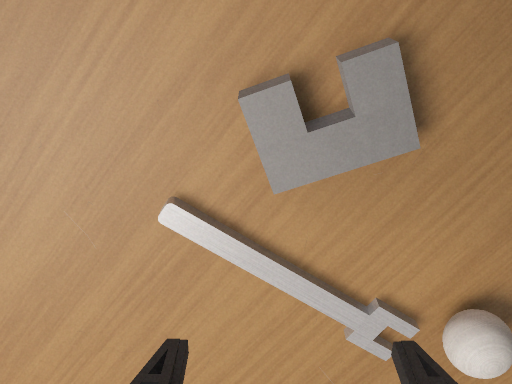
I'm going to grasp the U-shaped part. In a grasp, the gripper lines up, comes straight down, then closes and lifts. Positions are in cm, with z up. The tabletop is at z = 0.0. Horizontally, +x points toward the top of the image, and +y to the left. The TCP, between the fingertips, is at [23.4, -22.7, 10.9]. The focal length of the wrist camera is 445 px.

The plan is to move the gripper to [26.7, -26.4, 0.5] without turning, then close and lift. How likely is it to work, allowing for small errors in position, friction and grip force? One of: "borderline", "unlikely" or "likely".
unlikely
